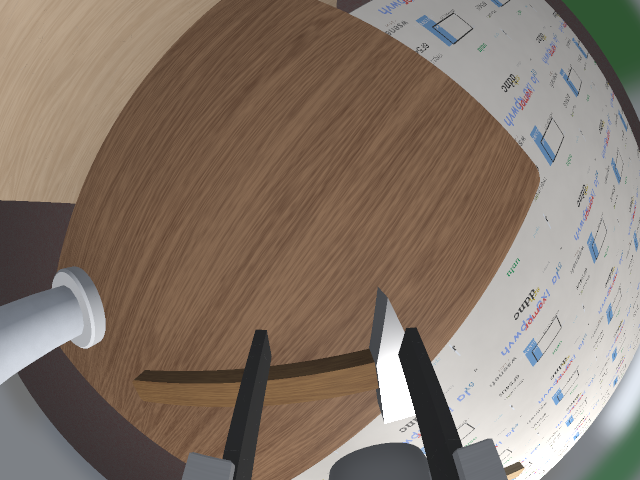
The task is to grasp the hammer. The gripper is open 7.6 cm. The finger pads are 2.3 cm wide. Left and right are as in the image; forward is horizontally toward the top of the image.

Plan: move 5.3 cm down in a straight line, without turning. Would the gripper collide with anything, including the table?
Yes.
